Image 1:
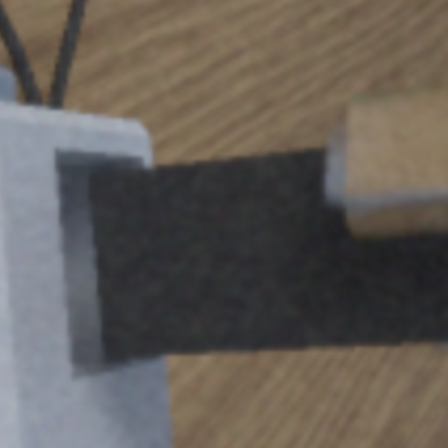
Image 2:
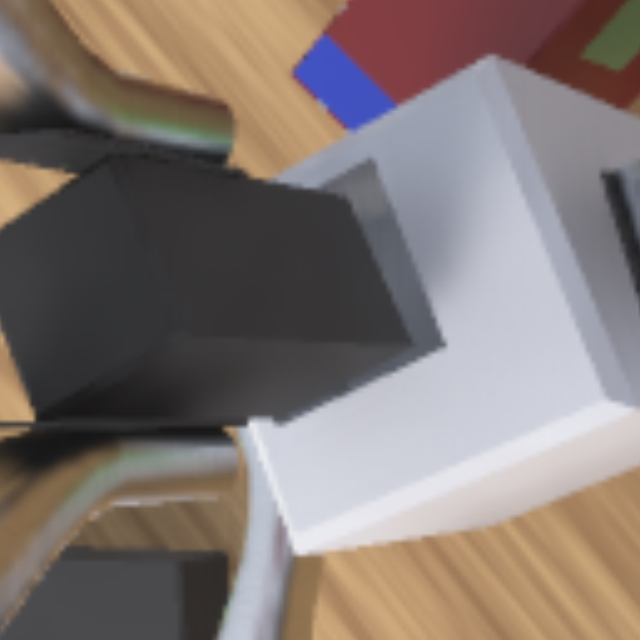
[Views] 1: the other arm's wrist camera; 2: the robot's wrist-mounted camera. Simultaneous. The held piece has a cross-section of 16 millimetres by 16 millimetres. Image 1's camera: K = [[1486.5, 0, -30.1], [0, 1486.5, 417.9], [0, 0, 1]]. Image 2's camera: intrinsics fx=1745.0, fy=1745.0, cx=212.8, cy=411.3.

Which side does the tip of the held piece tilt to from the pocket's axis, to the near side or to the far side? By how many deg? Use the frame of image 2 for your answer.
1° to the far side
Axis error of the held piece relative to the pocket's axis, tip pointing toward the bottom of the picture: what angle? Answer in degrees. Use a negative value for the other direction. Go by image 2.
0
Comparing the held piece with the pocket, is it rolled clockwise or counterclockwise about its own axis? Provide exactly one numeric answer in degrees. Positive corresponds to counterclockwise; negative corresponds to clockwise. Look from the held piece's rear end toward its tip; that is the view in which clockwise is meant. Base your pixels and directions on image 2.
3
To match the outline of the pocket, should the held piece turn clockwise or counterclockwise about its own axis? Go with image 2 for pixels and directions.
Clockwise
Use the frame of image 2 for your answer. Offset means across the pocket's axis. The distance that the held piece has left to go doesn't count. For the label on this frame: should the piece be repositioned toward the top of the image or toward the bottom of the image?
Top
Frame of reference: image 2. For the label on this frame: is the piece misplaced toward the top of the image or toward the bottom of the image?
Bottom
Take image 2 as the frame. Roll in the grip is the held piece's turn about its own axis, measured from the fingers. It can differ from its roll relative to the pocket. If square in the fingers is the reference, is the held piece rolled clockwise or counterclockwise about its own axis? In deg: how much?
25° counterclockwise
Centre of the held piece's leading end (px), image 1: (129, 260)
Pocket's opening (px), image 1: (109, 262)
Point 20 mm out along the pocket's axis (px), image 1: (321, 243)
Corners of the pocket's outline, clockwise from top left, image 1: (54, 148), (143, 156), (158, 360), (72, 380)
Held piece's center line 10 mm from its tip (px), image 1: (233, 251)
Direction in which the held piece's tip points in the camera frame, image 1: [-0.86, 0.02, 0.50]
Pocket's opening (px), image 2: (323, 294)
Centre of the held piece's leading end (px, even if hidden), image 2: (316, 309)
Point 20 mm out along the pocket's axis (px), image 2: (217, 282)
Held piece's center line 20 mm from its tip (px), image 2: (210, 301)
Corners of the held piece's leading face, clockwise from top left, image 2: (231, 278), (347, 208), (407, 342), (286, 408)
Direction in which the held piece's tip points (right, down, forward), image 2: [0.52, -0.01, 0.86]
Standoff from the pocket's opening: 3 mm
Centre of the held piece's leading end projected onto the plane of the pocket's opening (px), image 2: (329, 310)
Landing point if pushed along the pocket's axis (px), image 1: (102, 262)
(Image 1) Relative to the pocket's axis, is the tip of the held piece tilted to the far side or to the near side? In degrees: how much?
1° to the far side
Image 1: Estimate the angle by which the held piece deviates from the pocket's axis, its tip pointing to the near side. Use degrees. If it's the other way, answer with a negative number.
-1
